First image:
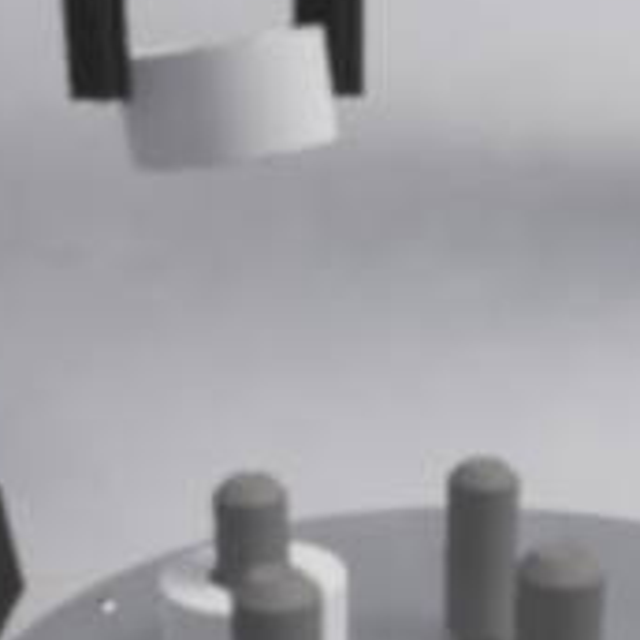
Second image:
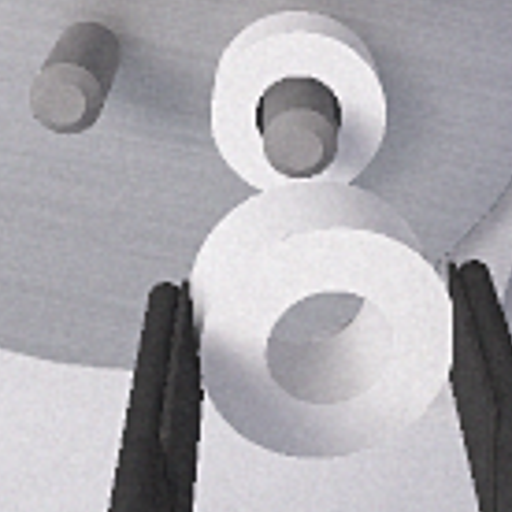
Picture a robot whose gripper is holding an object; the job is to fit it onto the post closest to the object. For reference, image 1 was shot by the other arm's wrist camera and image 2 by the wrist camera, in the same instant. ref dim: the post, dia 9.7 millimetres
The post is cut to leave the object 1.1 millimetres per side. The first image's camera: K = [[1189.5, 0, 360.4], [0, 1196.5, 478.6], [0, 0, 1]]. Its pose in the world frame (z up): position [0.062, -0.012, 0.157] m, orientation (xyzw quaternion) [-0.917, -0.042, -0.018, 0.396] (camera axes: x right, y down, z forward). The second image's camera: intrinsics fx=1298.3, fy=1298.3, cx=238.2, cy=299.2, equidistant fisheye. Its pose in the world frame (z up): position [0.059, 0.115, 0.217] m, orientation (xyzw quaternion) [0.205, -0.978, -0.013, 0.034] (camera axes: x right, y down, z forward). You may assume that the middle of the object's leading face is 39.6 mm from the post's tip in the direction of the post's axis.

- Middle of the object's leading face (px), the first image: [234, 152]
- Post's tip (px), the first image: [249, 477]
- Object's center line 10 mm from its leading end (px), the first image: [219, 61]
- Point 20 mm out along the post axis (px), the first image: [243, 320]
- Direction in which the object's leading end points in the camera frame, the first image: [0.13, 0.92, 0.37]
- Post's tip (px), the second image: [300, 149]
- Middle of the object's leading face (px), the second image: [308, 291]
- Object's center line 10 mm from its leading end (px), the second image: [325, 338]
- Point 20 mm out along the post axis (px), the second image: [304, 209]
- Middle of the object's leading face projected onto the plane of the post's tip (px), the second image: [300, 154]
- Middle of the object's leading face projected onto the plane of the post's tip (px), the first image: [247, 476]
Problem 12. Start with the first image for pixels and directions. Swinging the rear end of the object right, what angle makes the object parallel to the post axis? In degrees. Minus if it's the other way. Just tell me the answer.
7.6
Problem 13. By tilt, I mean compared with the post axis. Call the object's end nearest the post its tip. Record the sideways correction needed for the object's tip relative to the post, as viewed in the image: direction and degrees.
Left, 7.6°
